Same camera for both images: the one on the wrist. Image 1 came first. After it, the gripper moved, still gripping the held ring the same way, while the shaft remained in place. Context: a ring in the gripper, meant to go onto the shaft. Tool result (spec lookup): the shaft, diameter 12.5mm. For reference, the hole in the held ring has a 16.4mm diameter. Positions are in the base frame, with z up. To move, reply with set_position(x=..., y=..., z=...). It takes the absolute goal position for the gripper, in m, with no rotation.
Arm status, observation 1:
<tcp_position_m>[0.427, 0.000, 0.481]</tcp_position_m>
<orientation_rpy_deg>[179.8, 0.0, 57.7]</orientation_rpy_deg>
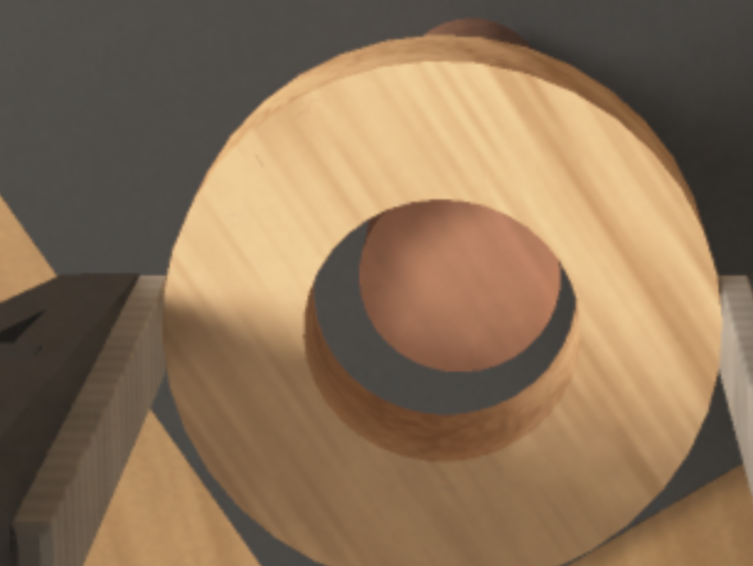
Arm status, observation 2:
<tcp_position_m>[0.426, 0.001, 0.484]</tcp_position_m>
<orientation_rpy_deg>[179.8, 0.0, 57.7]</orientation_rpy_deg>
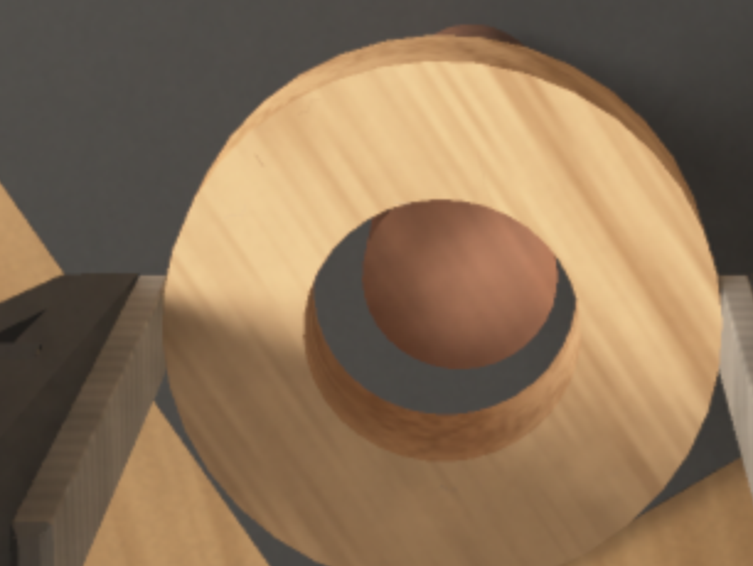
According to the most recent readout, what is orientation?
[179.8, 0.0, 57.7]
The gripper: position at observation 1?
[0.427, 0.000, 0.481]
